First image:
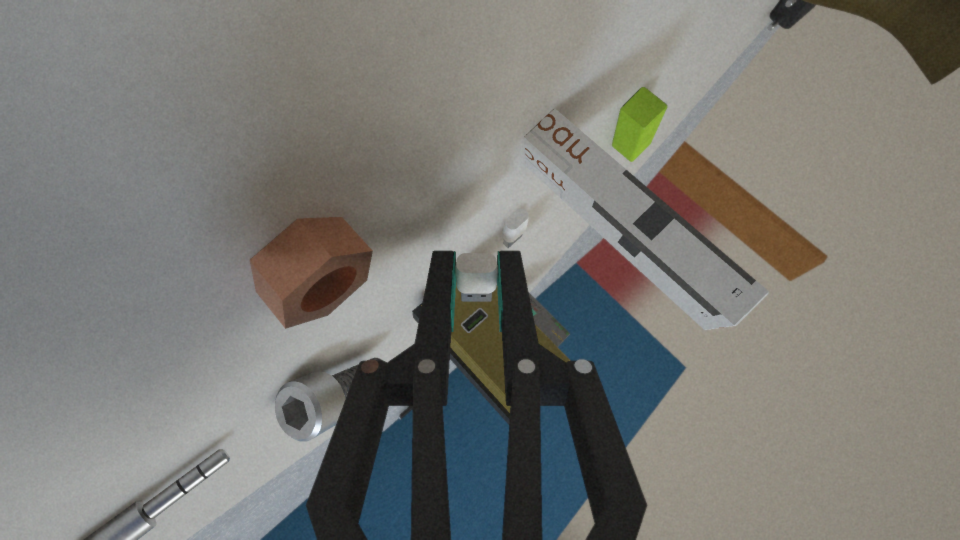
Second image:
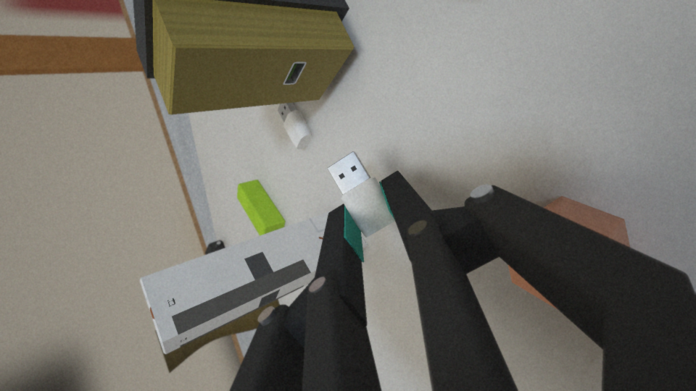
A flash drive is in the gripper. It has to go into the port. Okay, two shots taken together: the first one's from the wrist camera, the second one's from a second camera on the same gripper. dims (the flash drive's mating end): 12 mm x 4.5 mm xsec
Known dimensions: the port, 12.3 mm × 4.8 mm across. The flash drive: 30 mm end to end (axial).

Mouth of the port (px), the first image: (474, 320)
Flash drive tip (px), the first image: (476, 296)
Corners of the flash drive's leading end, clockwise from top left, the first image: (461, 291), (491, 291), (491, 301), (461, 301)
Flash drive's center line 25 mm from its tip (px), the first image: (476, 268)
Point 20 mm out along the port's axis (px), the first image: (478, 307)
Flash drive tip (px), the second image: (341, 160)
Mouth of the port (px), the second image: (294, 73)
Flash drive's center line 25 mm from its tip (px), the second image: (375, 216)
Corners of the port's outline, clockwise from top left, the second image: (294, 63), (305, 63), (294, 83), (284, 83)
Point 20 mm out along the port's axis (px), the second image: (313, 115)
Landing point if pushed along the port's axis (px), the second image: (297, 67)
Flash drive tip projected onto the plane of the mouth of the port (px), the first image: (469, 324)

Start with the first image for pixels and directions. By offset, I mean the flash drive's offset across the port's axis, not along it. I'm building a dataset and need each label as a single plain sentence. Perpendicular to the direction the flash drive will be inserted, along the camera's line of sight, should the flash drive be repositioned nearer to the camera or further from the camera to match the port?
It should be repositioned further from the camera.

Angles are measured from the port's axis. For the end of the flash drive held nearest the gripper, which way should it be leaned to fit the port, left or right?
right

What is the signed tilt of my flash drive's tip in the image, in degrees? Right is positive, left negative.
6°

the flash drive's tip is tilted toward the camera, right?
yes

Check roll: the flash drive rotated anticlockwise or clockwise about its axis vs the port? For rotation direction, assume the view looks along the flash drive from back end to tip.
Clockwise

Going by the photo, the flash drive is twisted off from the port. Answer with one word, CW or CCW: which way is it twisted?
CW

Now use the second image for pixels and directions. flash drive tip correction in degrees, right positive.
6

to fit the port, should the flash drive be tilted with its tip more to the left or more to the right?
right

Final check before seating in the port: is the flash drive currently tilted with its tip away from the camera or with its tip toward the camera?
It is tilted with its tip 2° toward the camera.

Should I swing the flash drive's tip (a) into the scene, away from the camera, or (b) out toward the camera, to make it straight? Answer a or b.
a
